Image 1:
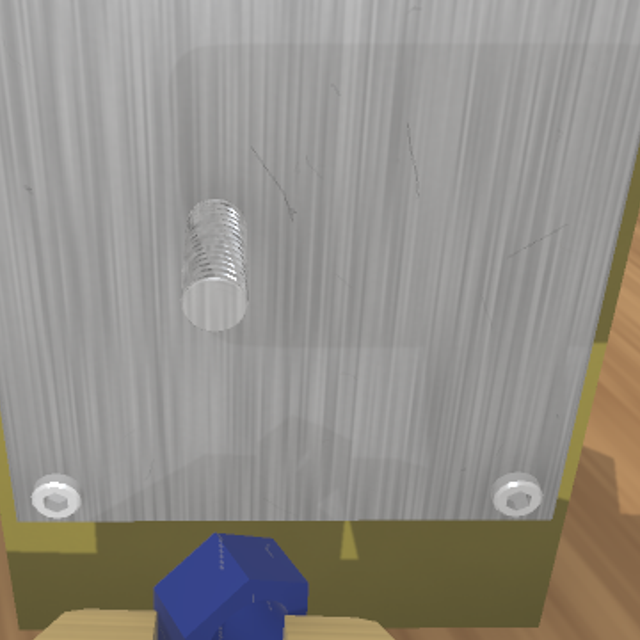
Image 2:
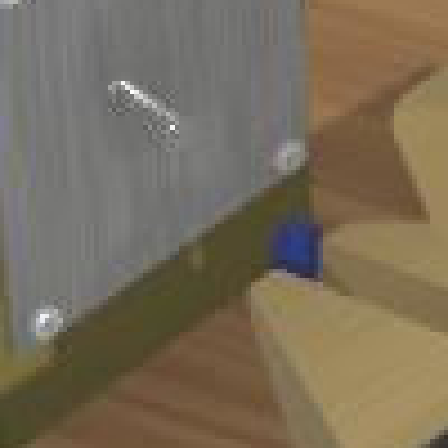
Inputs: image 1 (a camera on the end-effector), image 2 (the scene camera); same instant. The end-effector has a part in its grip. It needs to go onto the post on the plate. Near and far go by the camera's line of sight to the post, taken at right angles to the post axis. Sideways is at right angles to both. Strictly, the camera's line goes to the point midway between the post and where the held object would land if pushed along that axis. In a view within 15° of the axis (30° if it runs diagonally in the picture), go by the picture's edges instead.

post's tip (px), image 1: (214, 306)
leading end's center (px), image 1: (212, 588)
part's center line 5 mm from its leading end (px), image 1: (247, 638)
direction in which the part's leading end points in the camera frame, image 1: [-0.49, -0.38, 0.79]
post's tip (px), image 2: (179, 137)
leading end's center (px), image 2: (280, 252)
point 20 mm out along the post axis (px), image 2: (272, 201)
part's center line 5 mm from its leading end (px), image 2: (312, 257)
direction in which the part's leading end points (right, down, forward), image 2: [-0.90, -0.11, 0.43]
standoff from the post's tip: 21.2 mm
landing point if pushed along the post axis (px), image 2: (182, 183)
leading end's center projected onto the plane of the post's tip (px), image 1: (215, 394)

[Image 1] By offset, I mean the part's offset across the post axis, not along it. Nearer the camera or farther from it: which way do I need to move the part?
Nearer the camera.

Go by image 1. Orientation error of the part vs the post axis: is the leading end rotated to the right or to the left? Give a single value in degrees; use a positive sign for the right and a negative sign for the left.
-28.7

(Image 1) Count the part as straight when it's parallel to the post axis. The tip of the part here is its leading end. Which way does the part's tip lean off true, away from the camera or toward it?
Away

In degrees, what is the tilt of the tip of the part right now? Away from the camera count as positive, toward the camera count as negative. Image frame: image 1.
+4.6°
